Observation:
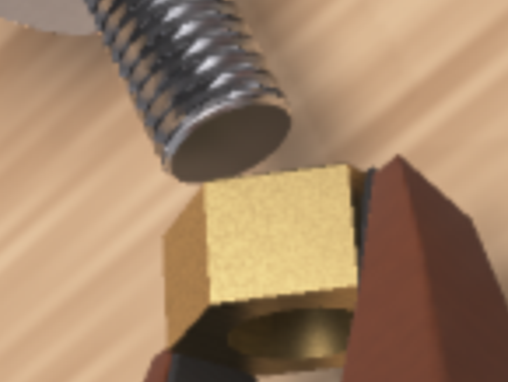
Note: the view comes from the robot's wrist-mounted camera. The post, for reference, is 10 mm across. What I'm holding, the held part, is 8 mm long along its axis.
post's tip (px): (231, 144)
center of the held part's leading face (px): (295, 216)
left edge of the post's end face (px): (168, 175)
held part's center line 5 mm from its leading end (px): (300, 284)
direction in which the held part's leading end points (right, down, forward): [-0.10, -0.92, 0.38]
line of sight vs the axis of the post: 61 degrees
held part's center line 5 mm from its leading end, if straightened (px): (326, 276)
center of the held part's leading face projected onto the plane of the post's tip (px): (255, 137)
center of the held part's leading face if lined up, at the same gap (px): (271, 224)
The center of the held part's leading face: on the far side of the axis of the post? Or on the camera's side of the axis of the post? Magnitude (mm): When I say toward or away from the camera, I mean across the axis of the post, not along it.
far side, 0.6 mm
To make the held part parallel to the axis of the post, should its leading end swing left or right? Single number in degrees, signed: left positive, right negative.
21
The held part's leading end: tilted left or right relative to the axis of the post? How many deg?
right, 21 degrees
